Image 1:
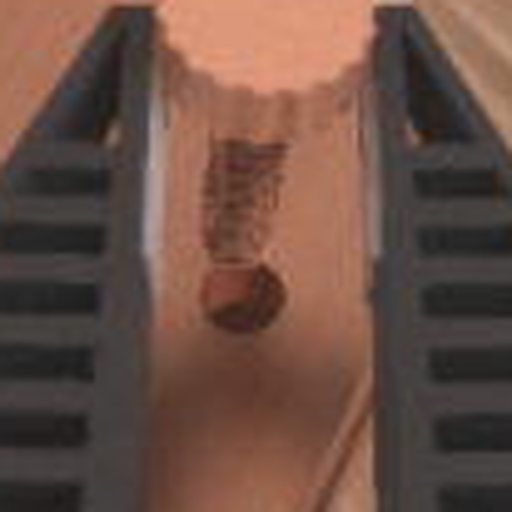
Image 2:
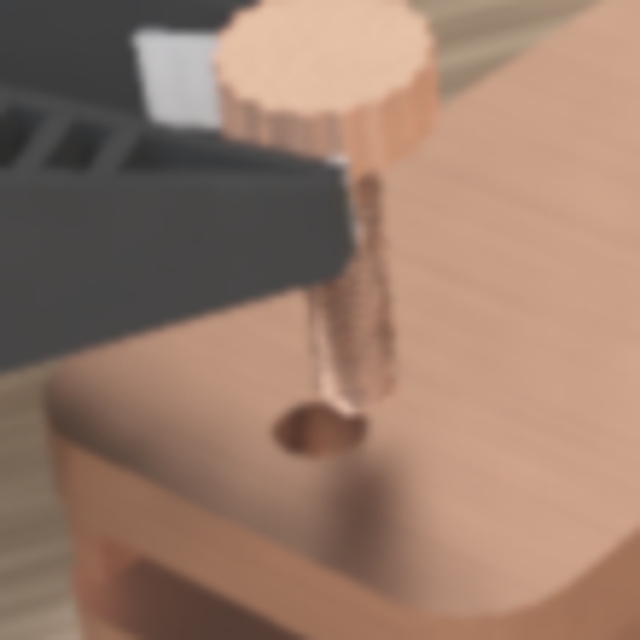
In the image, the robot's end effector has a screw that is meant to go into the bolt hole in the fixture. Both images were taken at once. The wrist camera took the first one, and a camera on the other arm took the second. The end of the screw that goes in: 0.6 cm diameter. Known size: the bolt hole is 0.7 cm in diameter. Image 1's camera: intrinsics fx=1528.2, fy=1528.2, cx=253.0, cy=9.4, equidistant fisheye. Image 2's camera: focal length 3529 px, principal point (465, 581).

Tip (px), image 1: (234, 241)
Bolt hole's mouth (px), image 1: (242, 295)
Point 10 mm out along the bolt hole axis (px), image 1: (241, 232)
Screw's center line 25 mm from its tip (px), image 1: (261, 44)
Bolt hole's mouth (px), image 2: (320, 428)
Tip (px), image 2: (358, 386)
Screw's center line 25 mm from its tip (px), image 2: (327, 97)
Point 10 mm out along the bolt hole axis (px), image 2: (308, 312)
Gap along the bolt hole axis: 3.6 mm
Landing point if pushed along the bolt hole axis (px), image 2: (362, 428)
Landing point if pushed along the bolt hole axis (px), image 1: (234, 264)
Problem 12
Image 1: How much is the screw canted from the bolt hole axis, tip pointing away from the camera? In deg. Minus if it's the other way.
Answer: -1
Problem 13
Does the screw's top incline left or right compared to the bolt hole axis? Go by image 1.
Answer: Right
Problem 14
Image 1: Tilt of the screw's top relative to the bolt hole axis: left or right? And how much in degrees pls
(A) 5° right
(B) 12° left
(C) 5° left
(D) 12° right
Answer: A
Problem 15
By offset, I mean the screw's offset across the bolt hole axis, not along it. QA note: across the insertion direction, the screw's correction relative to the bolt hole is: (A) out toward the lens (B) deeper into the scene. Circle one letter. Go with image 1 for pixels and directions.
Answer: A
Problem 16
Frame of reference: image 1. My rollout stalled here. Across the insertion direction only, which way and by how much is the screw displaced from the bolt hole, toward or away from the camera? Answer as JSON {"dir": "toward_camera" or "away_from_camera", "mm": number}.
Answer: {"dir": "away_from_camera", "mm": 2.9}
